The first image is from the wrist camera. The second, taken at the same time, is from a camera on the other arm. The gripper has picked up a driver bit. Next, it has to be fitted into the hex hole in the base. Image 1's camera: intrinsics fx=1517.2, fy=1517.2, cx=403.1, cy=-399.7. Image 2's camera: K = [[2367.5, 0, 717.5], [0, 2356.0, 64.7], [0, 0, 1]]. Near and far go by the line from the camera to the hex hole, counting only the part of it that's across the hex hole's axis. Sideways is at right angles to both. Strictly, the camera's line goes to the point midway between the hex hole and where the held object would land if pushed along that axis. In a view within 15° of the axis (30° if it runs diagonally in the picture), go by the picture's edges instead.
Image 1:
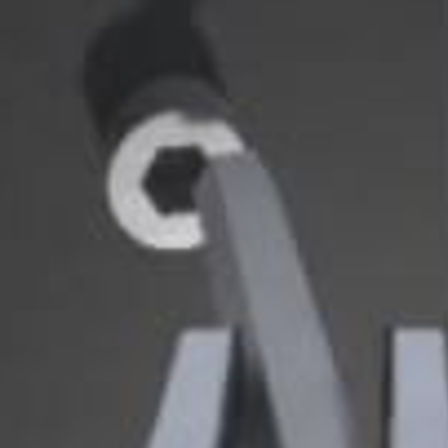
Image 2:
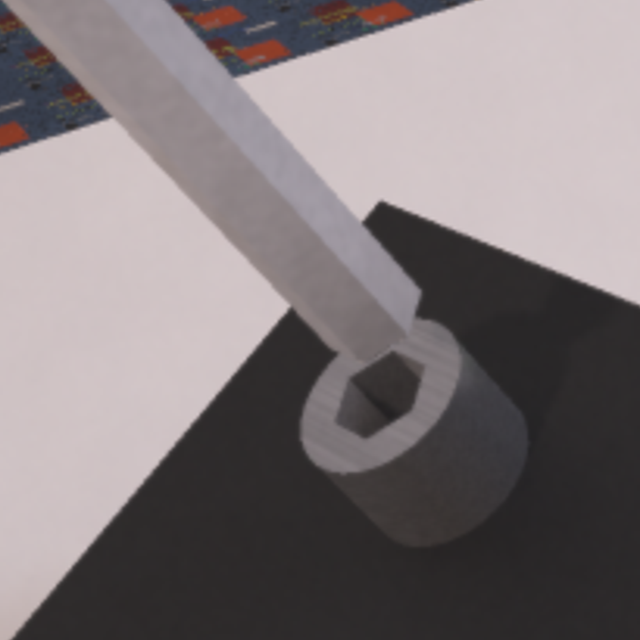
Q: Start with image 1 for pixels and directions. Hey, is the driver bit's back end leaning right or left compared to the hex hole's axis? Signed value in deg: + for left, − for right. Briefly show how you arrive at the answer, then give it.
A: Leading end at [233, 184]
30 mm back along its center line: [276, 351]
If it were straight, that would be at [276, 351]
The difference has a component of 0.0 px right
At about 13.9 px/mm, that's 0.0 / 13.9 = 0.0 mm
Its back end leans asin(0.0 / 30) = 0° that way
Answer: 0

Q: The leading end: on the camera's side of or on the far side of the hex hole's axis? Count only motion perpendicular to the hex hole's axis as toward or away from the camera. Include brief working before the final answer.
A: Image 1: leading end at [233, 184], hex hole at [179, 180]
Image 2: leading end at [379, 323], hex hole at [379, 394]
Let g be the gap along the axis, d the offset away from image 1's camera, and s the offset to the right in image 1
s ≈ 4.8 mm
In image 1 it looks 1.5 mm out along the axis: 0.39 g + 0.92 d - 0.04 s = 1.5
In image 2 it looks 3.6 mm out along the axis: 0.77 g - 0.26 d - 0.58 s = 3.6
Solving: g = 7.8 mm, d = -1.5 mm
Answer: Camera's side

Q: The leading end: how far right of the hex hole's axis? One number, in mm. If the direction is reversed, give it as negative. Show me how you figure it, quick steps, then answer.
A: Leading end at [233, 184], hex hole at [179, 180]
Gap along the axis ≈ 7.8 mm
Pushed straight in, it lands at [224, 152]
Its miss has a component of 50.3 px right
Scale that way ≈ 10.5 px/mm
Offset = 50.3 / 10.5 = 4.8 mm
Answer: +4.8
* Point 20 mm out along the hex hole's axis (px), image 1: [196, 276]
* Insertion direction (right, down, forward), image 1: [-0.22, -0.03, 0.98]
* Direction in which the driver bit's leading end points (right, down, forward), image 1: [-0.22, -0.03, 0.98]
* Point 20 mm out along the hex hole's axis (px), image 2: [223, 227]
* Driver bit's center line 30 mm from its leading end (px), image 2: [123, 42]
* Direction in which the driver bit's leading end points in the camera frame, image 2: [0.44, 0.65, 0.62]
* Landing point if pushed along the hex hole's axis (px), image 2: [436, 386]

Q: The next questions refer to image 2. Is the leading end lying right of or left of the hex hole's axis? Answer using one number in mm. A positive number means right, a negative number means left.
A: +3.3

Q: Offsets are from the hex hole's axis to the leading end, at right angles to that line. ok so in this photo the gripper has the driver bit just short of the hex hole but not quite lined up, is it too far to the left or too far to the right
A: too far to the right
